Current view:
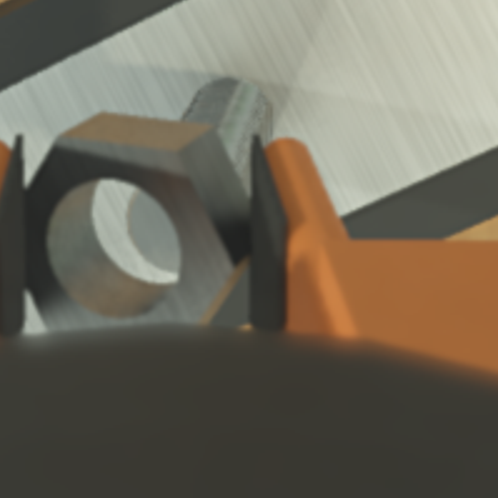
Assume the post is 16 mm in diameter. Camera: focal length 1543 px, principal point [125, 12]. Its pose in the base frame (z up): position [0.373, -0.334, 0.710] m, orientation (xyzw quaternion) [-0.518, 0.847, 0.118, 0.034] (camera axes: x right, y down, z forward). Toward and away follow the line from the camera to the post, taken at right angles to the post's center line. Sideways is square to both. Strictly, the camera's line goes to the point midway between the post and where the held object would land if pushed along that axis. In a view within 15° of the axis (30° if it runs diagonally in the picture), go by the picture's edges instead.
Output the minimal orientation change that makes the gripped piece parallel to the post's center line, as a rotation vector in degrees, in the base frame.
[10, -6, 0]

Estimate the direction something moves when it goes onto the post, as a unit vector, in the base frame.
[0.00, 0.00, -1.00]

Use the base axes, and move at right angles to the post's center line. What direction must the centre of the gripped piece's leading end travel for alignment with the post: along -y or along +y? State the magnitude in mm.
3.4 mm +y

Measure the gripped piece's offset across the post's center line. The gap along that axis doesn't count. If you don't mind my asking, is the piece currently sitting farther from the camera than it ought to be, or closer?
closer

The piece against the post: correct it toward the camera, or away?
away

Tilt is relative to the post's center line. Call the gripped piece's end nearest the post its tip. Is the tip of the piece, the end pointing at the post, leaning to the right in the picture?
Yes

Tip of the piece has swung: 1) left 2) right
2

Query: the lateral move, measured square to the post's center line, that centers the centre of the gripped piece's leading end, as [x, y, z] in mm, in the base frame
[-6.7, 3.4, 0.0]
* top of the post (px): [180, 222]
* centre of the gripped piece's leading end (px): [154, 217]
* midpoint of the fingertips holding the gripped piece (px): [137, 226]
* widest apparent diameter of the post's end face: 105 px
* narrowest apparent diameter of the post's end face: 98 px
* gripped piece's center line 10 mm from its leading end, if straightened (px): [140, 242]
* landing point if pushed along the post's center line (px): [180, 170]
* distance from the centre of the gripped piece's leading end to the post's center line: 7.5 mm
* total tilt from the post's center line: 12°
